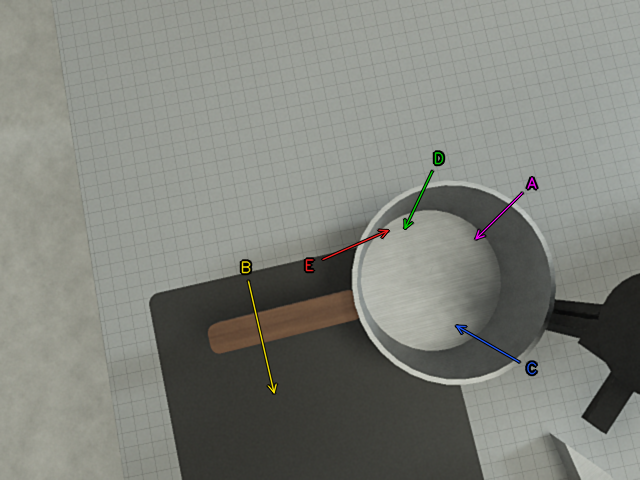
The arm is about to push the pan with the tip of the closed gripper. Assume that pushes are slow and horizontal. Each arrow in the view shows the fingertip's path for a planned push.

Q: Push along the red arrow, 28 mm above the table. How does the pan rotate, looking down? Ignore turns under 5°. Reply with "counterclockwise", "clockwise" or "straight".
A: clockwise
